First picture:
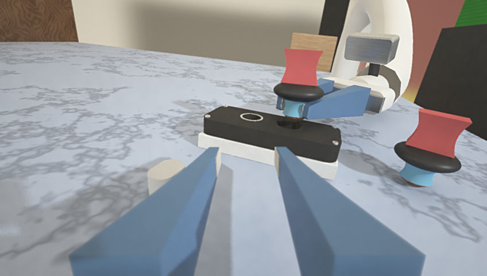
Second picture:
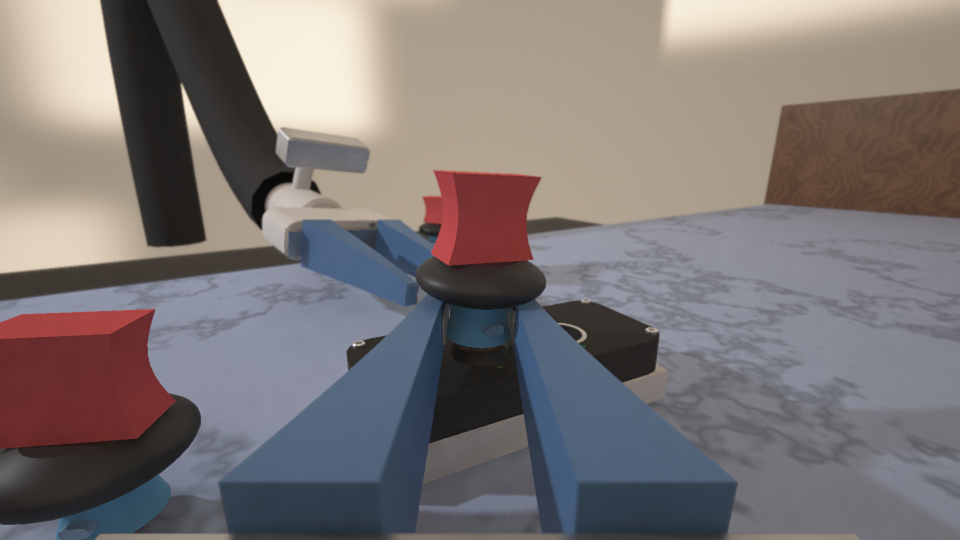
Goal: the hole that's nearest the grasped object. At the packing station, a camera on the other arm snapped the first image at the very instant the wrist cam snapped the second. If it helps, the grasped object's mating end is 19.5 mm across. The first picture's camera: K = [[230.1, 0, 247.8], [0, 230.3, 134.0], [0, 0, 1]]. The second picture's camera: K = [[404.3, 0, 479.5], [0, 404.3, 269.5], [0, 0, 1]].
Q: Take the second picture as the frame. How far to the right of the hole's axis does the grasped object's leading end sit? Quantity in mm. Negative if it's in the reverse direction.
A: -2
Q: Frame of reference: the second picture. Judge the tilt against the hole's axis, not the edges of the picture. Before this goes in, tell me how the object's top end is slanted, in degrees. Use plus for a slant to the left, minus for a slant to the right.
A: -3°
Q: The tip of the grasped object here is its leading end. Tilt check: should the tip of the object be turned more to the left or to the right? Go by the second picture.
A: right
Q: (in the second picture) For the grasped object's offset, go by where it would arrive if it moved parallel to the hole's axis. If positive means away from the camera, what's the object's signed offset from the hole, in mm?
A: -5 mm
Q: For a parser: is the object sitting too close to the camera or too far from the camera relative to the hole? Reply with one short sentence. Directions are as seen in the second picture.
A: It is too close to the camera.
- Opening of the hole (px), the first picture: (288, 124)
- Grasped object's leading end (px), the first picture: (294, 119)
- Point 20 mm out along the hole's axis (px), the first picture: (292, 103)
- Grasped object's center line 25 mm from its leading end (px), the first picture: (298, 93)
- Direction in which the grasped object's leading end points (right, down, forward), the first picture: [-0.06, 0.94, 0.35]
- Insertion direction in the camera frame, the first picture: [-0.10, 0.92, 0.39]
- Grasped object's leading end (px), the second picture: (476, 347)
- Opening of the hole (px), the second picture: (480, 350)
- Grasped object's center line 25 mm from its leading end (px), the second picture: (480, 282)
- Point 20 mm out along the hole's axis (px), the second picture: (481, 301)
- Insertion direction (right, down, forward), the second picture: [0.00, 0.97, 0.26]
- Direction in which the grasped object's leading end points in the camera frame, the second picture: [-0.06, 0.96, 0.27]
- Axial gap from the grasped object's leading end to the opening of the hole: 4 mm
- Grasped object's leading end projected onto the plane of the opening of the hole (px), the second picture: (476, 357)
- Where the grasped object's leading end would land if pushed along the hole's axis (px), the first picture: (293, 123)
